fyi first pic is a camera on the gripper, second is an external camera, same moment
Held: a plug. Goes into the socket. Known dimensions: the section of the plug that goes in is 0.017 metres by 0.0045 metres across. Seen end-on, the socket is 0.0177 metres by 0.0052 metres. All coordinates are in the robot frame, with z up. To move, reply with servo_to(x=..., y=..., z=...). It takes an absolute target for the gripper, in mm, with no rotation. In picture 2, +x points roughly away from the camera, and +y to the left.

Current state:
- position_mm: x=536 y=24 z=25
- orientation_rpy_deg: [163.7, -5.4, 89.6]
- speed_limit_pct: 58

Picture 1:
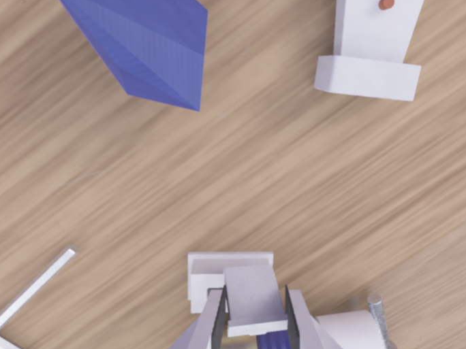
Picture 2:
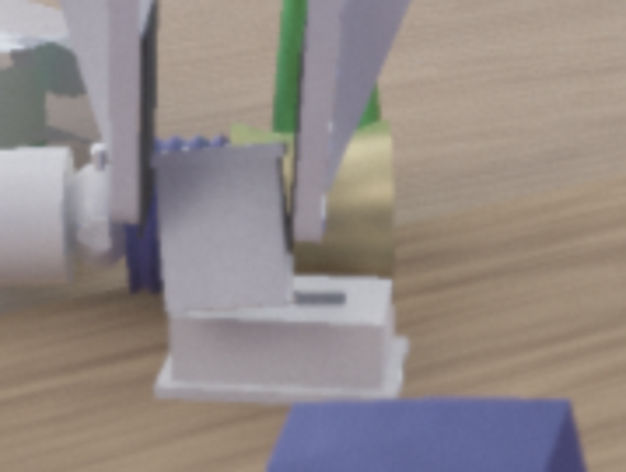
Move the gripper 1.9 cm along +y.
servo_to(x=536, y=43, z=25)
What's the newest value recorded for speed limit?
58%
